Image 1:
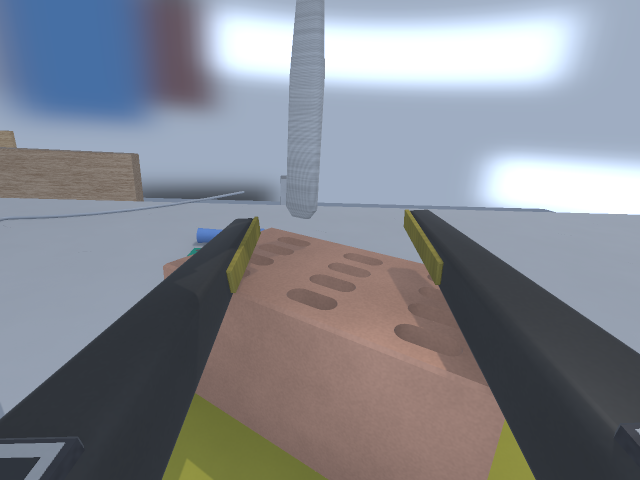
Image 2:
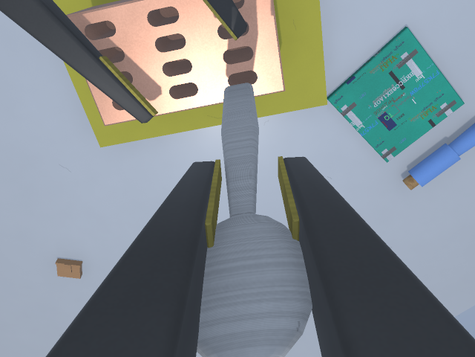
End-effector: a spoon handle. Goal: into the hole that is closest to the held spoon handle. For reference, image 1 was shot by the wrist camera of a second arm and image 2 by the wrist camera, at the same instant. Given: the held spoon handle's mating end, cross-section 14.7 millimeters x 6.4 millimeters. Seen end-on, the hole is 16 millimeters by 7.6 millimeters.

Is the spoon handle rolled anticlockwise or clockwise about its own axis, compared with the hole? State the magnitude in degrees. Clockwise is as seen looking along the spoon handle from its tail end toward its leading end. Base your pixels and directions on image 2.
0.9° clockwise
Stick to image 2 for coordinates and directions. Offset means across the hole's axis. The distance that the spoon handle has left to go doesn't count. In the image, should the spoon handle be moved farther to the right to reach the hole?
Yes
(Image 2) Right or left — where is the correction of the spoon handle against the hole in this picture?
Right
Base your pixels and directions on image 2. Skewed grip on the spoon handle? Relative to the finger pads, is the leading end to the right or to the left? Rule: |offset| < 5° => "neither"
neither
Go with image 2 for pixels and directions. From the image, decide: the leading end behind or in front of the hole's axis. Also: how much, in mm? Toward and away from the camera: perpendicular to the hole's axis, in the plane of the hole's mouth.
1.3 mm behind
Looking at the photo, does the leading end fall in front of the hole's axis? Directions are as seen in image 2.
No
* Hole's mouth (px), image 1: (293, 241)
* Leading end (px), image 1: (300, 216)
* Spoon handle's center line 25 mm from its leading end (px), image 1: (303, 157)
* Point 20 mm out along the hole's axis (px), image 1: (295, 196)
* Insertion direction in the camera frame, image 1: [-0.06, 0.96, 0.29]
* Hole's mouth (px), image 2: (242, 79)
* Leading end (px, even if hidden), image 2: (238, 88)
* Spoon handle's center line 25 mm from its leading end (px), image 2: (239, 104)
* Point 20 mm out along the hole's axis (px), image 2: (243, 90)
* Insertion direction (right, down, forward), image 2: [-0.01, -0.51, 0.86]
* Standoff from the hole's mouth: 11.5 mm
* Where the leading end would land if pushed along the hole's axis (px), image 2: (238, 81)
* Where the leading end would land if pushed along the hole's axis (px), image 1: (299, 242)
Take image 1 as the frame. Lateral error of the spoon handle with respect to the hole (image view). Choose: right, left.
Right
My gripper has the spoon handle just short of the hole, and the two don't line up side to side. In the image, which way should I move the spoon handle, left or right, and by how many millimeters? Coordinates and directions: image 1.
Left, 2.7 mm
